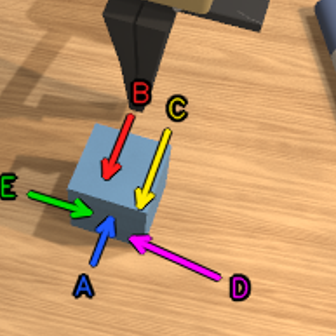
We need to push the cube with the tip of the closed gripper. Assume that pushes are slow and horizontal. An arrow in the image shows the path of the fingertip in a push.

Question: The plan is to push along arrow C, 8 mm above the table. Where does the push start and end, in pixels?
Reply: From [167, 131] to [140, 205]

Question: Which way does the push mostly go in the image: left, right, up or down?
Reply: down

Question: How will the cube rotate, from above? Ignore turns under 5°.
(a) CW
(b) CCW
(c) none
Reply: a
